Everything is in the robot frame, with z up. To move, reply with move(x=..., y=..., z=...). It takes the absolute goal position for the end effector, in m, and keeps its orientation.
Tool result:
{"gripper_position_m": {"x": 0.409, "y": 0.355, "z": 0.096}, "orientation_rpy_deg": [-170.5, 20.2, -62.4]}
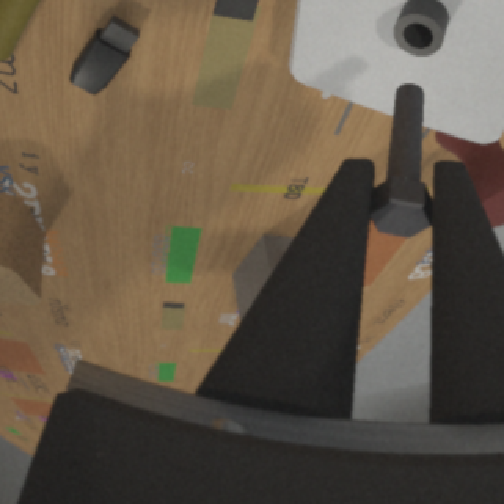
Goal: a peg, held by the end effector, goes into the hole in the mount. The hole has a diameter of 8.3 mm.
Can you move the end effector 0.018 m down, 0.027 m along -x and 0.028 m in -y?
move(x=0.382, y=0.327, z=0.078)
